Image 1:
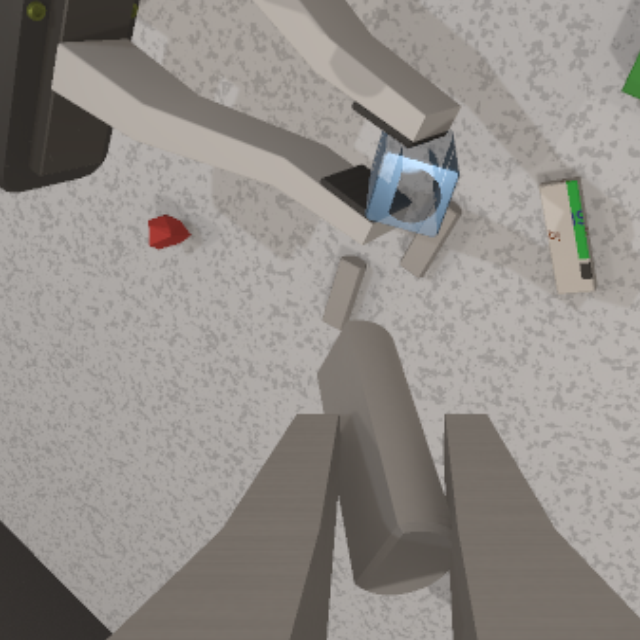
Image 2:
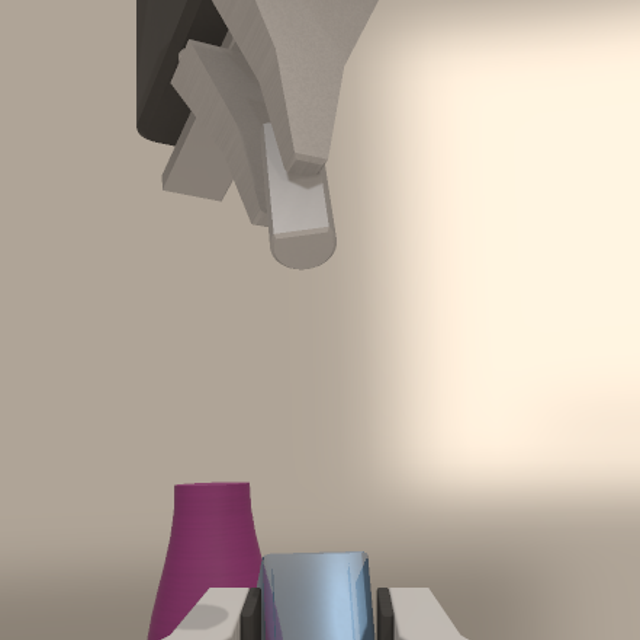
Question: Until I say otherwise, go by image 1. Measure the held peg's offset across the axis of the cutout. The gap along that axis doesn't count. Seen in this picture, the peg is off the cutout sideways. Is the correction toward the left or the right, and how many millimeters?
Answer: Toward the right, 9.0 mm

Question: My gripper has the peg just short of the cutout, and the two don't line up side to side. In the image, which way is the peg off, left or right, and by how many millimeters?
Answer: Left, 9.0 mm

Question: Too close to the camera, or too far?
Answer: Too close.

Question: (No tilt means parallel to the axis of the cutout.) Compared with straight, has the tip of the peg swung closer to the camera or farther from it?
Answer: closer

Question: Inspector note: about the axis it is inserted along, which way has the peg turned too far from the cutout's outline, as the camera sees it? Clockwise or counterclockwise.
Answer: clockwise

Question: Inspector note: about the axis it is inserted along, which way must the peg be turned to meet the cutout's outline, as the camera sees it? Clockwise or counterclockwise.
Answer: counterclockwise

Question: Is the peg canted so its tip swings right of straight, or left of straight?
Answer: Left
